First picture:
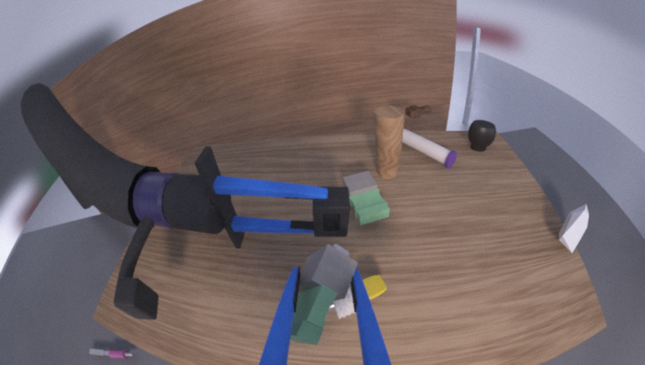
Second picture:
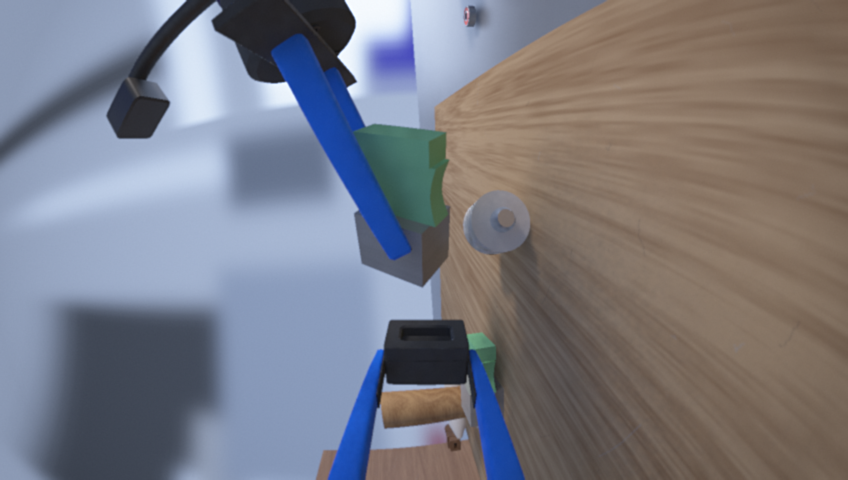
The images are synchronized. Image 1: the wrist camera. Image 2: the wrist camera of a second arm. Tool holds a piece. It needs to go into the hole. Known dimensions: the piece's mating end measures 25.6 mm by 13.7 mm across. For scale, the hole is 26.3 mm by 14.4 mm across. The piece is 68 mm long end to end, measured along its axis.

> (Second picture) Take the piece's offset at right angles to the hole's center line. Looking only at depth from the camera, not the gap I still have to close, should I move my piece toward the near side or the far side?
Toward the near side.
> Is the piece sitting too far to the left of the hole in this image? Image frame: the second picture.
Yes
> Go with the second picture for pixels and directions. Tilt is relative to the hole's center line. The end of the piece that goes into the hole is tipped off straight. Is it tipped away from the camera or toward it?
away
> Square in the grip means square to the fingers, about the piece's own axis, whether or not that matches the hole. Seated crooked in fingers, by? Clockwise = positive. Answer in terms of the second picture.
+30°
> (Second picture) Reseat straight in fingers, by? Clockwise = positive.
-30°
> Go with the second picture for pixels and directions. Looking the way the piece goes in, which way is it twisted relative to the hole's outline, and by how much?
Clockwise, 30°
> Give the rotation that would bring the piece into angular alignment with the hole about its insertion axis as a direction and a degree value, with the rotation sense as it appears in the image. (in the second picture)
anticlockwise 30 deg
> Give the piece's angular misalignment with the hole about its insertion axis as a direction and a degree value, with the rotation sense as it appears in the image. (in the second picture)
clockwise 30 deg
